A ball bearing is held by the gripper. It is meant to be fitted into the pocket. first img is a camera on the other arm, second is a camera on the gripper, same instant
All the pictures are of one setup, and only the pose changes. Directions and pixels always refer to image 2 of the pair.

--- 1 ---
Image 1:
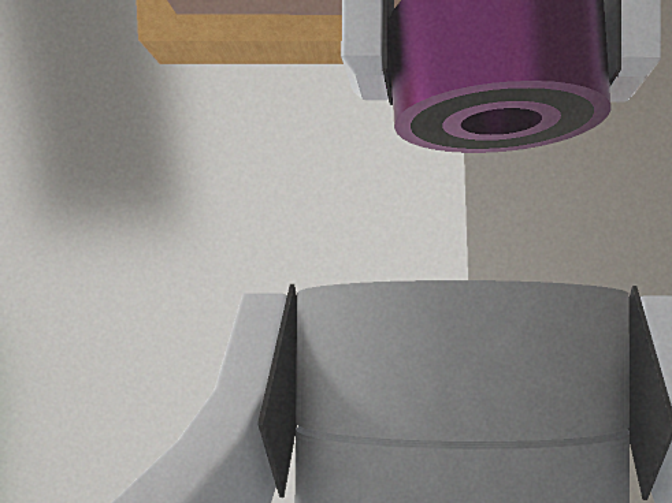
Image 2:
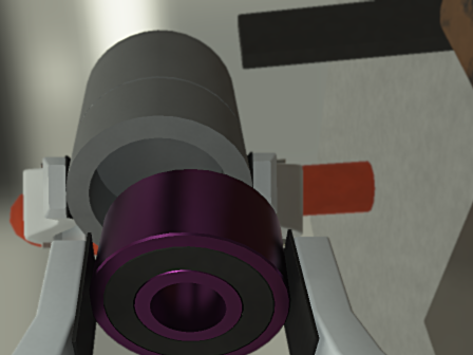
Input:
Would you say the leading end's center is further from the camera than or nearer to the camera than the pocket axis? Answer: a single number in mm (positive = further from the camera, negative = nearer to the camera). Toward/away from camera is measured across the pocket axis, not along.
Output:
-11.7

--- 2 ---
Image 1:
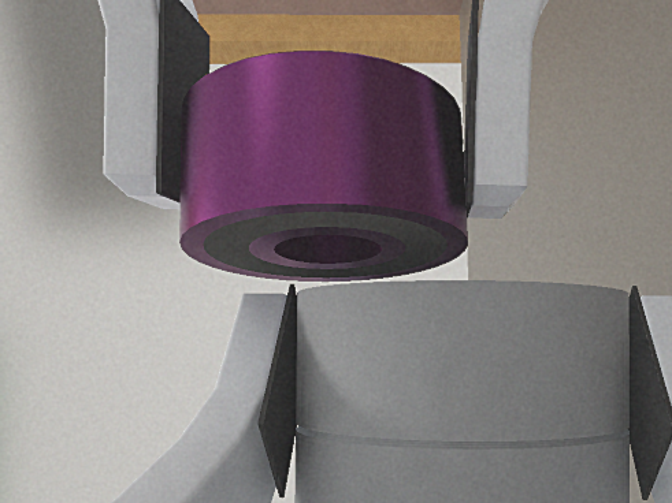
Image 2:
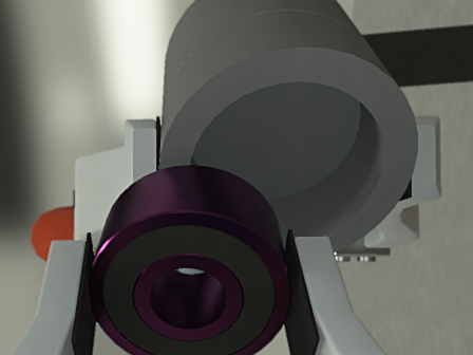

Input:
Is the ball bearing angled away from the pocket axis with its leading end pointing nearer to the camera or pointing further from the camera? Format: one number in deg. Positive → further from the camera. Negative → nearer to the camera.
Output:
8

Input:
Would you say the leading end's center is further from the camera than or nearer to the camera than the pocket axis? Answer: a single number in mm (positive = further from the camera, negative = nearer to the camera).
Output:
10.3

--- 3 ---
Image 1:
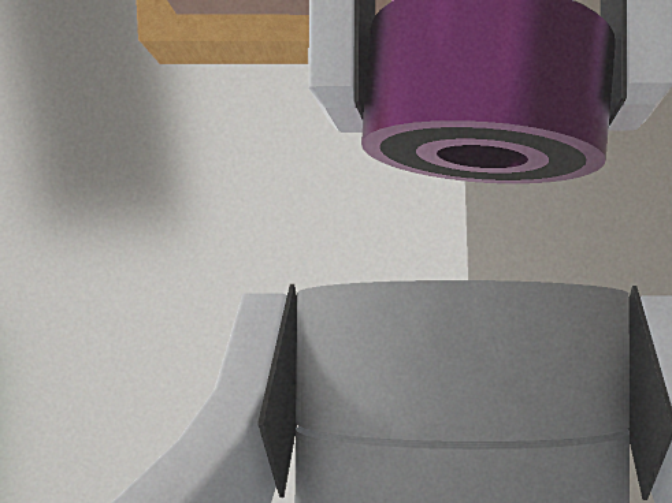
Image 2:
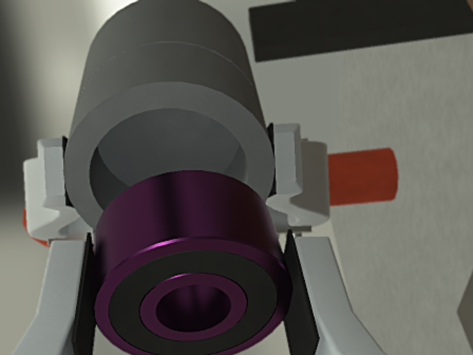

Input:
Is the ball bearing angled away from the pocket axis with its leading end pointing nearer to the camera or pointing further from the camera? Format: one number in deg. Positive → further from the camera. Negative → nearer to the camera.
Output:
-2

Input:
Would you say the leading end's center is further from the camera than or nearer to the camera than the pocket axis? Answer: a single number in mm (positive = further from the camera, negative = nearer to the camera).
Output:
0.2
